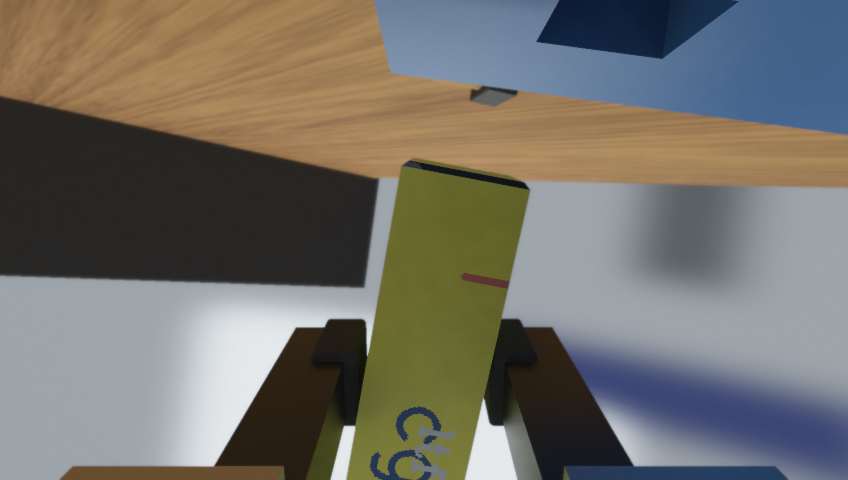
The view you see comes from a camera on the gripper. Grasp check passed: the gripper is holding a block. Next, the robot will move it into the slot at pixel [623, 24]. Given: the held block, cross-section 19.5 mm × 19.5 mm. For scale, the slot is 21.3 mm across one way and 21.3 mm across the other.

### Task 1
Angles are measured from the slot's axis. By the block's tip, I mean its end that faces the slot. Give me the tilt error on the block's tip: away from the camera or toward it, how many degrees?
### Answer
Toward the camera, 9°
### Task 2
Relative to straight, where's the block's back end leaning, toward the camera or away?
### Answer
It's leaning away from the camera.
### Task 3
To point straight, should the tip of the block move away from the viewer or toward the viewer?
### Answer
away
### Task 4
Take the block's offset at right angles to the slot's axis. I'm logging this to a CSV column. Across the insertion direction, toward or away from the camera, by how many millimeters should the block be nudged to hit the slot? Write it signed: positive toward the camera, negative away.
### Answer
6.1
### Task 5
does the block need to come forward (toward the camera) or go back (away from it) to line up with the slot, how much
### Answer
forward, 6.1 mm
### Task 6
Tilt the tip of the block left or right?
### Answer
Left
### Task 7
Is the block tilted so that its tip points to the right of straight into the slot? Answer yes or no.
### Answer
yes
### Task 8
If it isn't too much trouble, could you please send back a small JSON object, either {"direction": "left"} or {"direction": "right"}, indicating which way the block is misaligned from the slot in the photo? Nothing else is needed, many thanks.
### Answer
{"direction": "left"}
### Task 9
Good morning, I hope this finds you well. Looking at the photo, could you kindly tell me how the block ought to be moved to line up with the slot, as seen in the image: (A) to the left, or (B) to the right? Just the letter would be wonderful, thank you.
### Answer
B
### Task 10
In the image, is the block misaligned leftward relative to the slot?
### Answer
Yes
